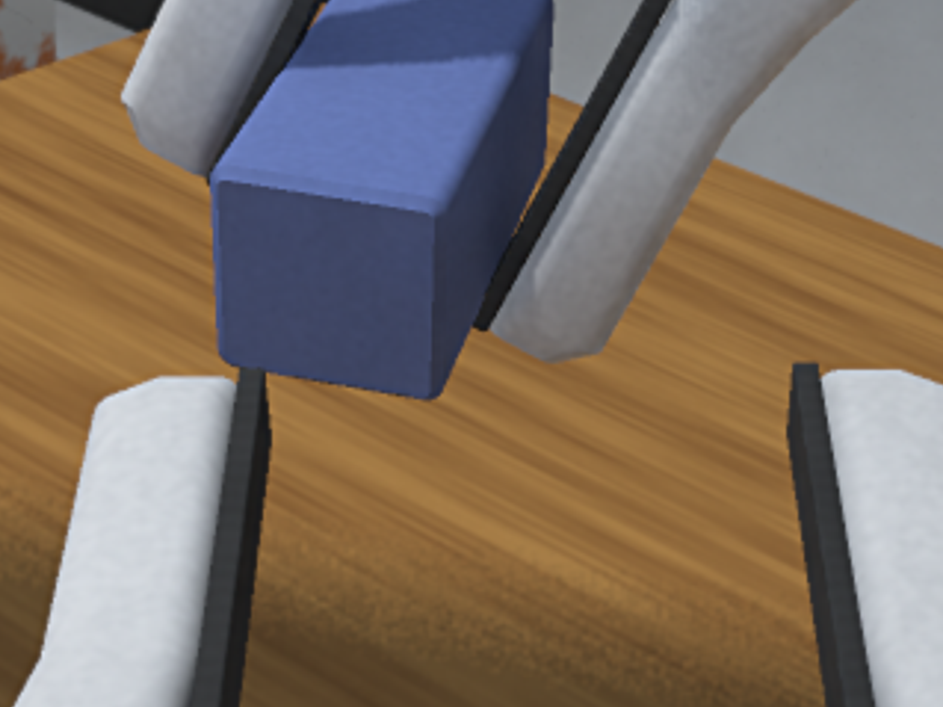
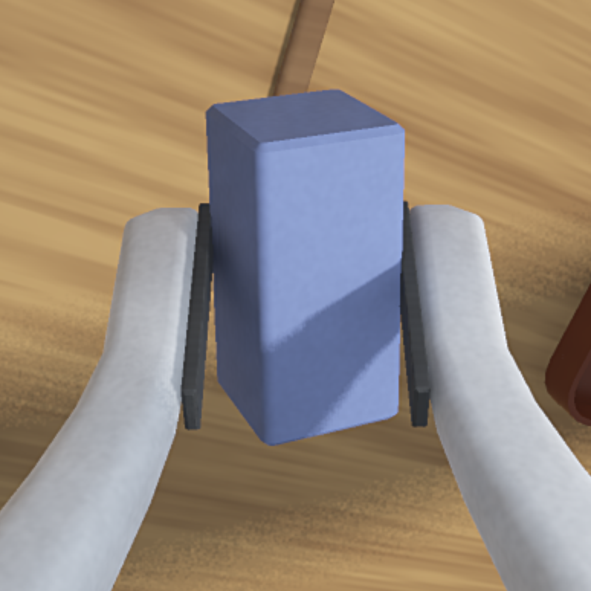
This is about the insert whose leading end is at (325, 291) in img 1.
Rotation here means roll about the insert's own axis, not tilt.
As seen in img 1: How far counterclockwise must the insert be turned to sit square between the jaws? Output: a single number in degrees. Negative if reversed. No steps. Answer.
-22.8
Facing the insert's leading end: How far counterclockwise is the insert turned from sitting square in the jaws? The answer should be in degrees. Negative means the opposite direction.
22.8
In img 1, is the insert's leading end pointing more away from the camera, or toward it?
Toward
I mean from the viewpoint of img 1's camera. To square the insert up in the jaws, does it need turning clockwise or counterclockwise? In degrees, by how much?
22.8° clockwise
